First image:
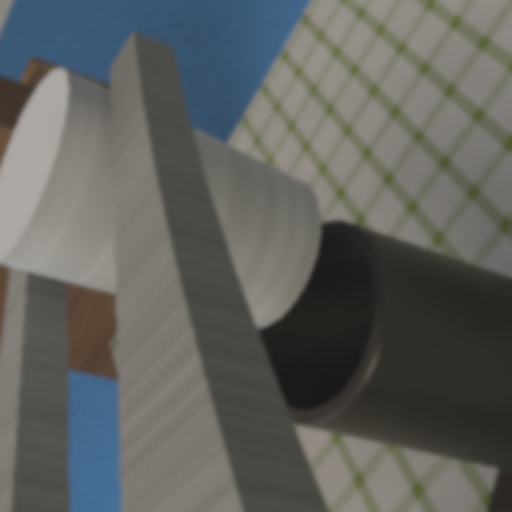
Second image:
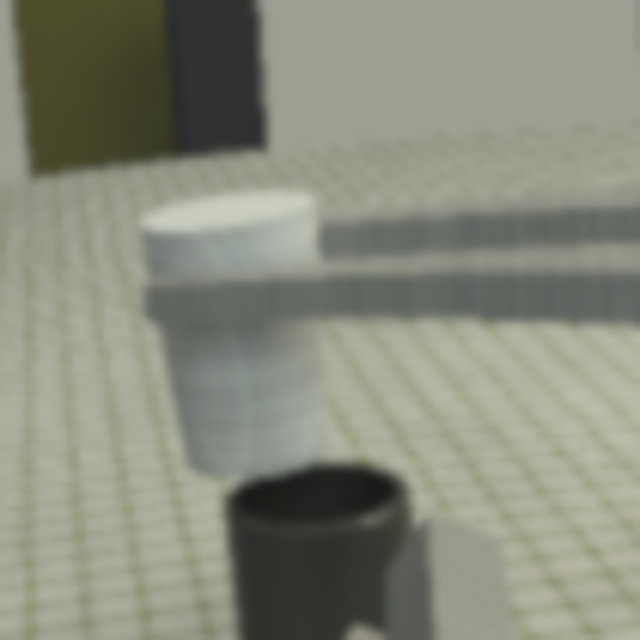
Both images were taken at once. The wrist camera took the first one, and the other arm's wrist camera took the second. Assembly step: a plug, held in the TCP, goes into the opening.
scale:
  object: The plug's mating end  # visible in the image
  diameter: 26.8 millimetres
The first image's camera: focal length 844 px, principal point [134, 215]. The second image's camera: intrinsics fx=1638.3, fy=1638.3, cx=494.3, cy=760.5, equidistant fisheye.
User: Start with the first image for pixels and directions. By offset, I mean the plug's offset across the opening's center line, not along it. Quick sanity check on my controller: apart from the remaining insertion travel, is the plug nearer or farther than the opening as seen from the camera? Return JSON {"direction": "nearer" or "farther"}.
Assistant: {"direction": "farther"}
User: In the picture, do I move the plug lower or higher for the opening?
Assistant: Move it lower in the picture.
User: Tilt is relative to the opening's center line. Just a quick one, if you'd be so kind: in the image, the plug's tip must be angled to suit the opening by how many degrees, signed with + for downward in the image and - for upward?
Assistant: -2°
